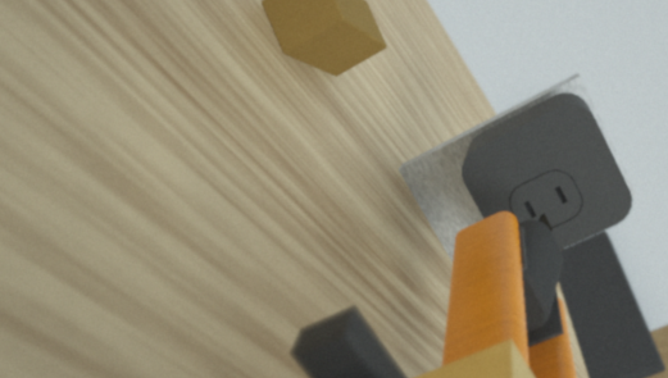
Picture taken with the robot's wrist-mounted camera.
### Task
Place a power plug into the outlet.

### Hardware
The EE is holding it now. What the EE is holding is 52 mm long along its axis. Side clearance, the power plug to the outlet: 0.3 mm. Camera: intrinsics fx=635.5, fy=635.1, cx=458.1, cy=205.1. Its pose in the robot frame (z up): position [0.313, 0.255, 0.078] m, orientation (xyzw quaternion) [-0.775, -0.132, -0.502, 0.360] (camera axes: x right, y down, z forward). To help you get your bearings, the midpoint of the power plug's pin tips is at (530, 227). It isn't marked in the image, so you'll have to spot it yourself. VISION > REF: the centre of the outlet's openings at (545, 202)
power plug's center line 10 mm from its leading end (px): (525, 240)
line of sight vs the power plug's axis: 27°
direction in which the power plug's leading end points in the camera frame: [0.26, -0.39, 0.88]
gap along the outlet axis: 19.1 mm
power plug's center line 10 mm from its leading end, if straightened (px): (530, 238)
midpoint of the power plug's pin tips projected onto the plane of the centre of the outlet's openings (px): (529, 209)

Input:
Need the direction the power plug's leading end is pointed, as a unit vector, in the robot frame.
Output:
[0.50, 0.84, 0.19]

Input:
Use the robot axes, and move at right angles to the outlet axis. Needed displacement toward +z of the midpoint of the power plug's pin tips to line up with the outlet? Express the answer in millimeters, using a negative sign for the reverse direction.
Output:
6.5

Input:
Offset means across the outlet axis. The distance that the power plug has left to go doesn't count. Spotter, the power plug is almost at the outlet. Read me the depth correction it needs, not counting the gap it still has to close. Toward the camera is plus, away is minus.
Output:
+2.3 mm

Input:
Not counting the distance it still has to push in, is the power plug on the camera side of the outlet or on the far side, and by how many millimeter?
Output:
On the far side, 2.3 mm.

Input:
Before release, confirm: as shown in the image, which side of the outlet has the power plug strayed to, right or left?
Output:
Left

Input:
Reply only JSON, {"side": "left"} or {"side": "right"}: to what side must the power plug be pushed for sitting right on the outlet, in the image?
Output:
{"side": "right"}

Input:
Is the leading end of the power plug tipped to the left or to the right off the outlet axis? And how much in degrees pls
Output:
right, 10°

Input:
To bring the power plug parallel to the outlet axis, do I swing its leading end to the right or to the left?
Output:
left

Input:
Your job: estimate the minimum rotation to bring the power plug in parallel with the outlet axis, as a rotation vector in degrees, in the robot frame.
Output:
[-9, 5, 1]
